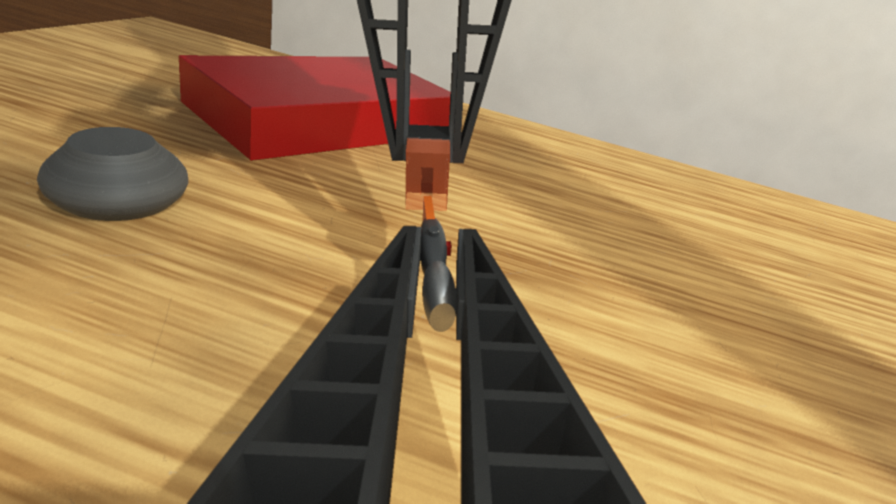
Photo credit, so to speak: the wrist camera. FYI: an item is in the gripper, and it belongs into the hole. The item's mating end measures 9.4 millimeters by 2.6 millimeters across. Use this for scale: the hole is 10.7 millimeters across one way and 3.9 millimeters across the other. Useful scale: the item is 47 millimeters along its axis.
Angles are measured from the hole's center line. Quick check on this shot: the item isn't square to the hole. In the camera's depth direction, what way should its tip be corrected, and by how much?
Away from the camera, 9°
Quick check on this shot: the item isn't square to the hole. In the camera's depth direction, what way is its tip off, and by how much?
Toward the camera, 9°
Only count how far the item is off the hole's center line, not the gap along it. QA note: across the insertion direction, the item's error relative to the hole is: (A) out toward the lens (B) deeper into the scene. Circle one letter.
B
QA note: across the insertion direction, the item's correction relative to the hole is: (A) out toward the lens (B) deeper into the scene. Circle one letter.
A
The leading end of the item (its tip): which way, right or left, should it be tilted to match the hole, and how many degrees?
Right, 6°
